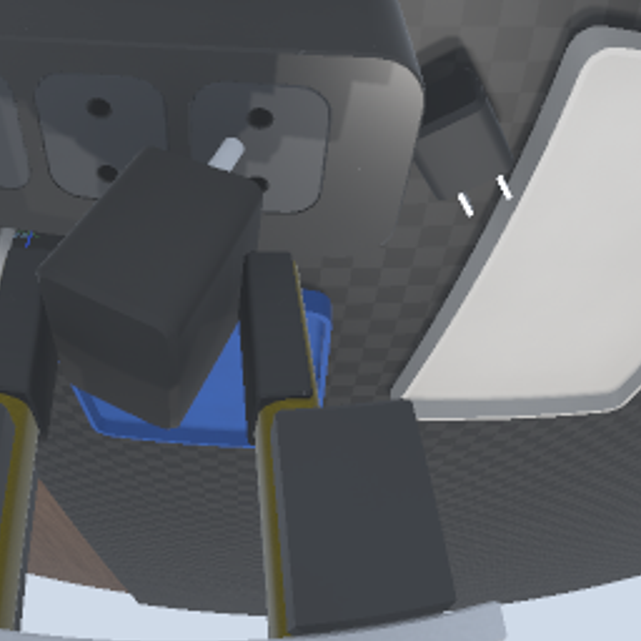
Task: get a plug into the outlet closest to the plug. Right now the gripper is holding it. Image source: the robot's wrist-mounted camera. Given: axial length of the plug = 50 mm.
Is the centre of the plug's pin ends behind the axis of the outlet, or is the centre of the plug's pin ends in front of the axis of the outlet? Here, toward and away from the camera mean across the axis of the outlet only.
Behind
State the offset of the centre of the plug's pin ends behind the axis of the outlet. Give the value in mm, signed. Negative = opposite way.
+3.1
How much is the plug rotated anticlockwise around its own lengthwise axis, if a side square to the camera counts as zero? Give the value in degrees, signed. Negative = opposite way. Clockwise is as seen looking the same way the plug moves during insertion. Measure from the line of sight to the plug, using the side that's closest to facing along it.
+21
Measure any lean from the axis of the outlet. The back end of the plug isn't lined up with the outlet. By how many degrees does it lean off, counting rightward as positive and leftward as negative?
-19°
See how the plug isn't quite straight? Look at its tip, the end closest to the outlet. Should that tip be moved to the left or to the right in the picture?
Left
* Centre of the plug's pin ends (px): (232, 178)
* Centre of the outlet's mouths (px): (258, 153)
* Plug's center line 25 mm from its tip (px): (178, 260)
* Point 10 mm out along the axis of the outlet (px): (255, 185)
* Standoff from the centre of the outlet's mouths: 5.4 mm
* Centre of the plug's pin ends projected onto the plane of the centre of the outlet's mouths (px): (234, 162)
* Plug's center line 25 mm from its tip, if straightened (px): (221, 269)
